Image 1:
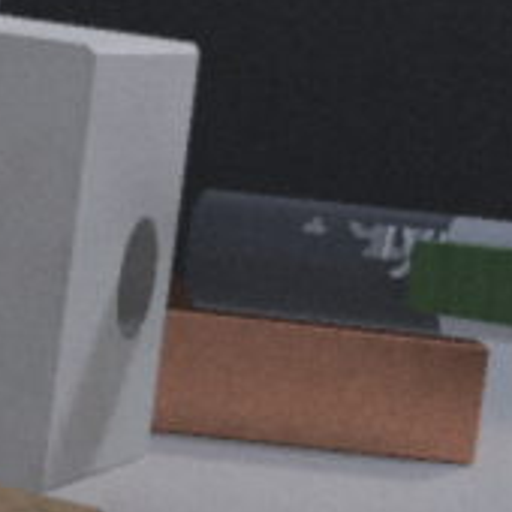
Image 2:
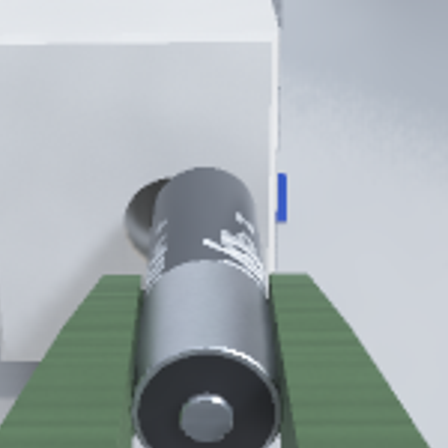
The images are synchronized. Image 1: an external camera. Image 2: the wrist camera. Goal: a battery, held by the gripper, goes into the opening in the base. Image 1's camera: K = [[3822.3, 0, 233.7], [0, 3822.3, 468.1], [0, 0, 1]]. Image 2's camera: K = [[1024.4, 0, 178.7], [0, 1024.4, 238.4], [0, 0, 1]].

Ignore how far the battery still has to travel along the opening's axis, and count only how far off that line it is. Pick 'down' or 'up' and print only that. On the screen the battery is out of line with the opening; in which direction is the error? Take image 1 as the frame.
up

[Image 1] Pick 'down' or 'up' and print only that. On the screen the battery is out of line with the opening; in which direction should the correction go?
down

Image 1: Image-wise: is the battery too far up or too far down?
Too far up

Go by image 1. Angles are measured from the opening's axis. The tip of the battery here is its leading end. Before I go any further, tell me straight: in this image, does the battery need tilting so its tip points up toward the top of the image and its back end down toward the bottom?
Yes

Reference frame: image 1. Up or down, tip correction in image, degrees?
Up 2.5°

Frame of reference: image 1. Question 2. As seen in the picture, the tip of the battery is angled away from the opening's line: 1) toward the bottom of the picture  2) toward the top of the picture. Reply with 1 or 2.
1

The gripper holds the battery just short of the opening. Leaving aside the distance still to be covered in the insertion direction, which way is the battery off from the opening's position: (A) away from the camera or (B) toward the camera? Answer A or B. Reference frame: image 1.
A

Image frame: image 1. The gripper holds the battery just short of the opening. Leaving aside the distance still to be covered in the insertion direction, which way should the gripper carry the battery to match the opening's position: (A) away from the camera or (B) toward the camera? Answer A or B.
B
